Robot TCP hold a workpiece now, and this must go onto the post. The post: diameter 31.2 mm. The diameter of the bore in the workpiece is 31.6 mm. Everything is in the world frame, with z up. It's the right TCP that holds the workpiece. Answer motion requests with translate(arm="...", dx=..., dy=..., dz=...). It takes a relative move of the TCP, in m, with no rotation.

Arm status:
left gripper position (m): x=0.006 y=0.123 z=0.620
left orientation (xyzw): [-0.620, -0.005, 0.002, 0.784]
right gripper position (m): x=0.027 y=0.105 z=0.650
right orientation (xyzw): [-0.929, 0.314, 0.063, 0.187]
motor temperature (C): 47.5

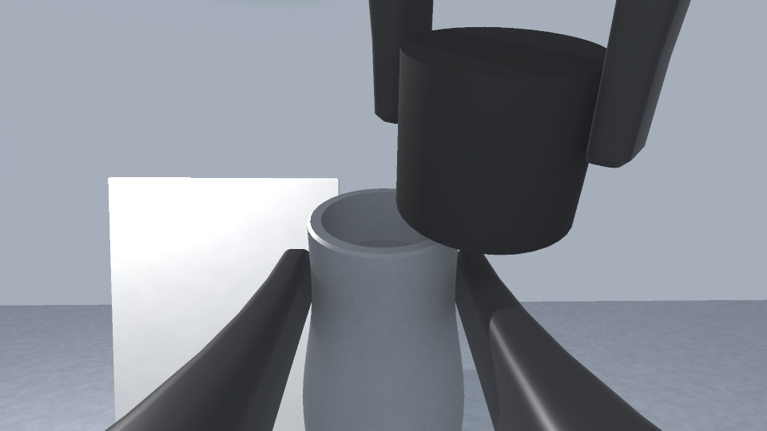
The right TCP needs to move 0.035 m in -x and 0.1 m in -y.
translate(arm="right", dx=-0.035, dy=-0.100, dz=0.000)
